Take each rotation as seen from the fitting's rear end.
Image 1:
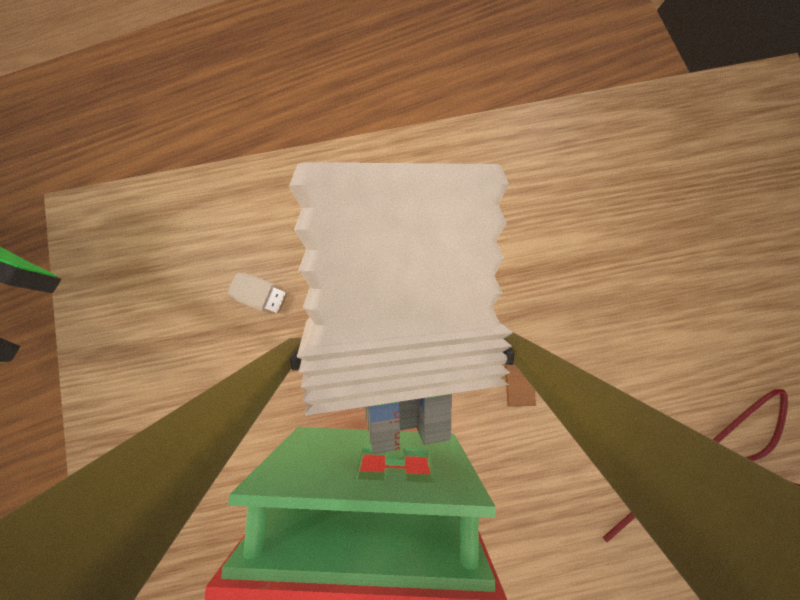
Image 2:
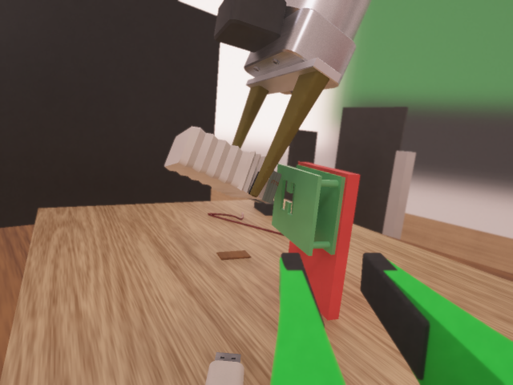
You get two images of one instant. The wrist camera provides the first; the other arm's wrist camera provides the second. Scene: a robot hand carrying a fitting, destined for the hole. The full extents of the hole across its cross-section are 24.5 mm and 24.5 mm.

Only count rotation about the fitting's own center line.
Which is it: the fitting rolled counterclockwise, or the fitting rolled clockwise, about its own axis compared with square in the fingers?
Counterclockwise

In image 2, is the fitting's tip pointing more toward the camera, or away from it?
Away
